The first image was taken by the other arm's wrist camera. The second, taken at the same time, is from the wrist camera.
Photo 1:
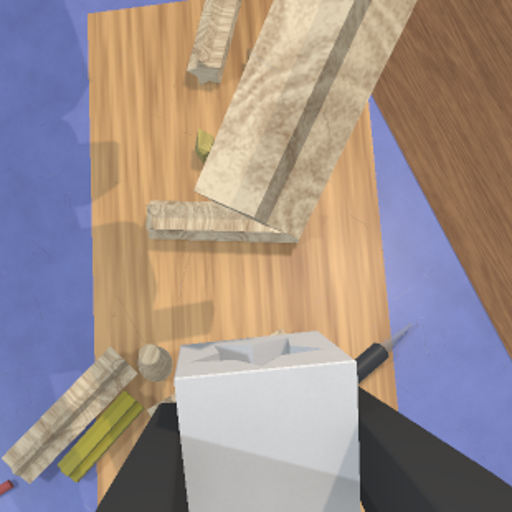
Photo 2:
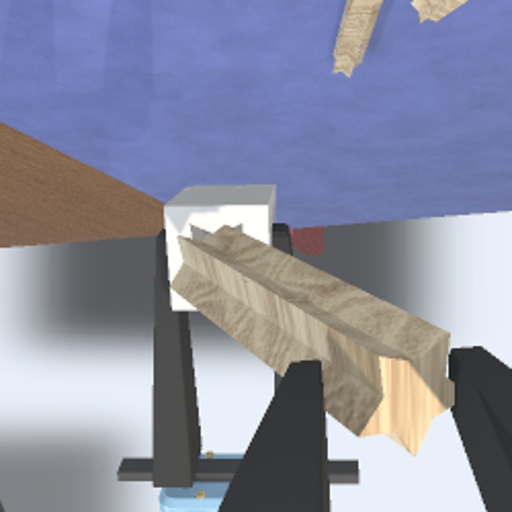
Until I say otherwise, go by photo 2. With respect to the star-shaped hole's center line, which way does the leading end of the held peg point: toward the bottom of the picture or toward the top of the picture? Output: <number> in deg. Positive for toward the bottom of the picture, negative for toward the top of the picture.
-1

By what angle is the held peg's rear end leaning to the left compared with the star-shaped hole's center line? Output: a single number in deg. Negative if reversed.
-30

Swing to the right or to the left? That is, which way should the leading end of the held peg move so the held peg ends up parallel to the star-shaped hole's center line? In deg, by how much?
Right, 30°

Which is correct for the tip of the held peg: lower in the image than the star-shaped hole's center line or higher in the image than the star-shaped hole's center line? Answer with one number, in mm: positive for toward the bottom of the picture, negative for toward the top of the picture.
-6.7

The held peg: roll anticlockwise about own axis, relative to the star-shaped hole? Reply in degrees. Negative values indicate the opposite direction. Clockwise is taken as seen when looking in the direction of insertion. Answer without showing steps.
5

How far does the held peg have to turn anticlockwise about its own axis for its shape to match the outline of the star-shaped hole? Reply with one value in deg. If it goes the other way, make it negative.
-5

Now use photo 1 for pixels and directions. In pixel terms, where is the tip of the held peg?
[244, 214]

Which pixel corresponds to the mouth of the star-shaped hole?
[255, 351]

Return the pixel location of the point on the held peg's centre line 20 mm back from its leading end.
[280, 136]

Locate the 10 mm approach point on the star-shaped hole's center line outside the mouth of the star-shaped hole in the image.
[252, 313]

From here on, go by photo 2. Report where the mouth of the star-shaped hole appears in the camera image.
[218, 259]

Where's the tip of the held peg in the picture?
[206, 264]

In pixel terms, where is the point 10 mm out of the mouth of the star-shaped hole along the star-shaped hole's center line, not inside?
[215, 265]

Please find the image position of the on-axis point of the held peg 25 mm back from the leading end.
[235, 282]

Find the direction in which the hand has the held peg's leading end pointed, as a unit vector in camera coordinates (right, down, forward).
[-0.44, -0.37, 0.82]

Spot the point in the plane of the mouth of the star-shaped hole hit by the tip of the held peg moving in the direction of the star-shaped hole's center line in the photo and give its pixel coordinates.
[218, 243]

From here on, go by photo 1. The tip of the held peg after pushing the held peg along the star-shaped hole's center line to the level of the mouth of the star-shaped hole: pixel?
[254, 346]
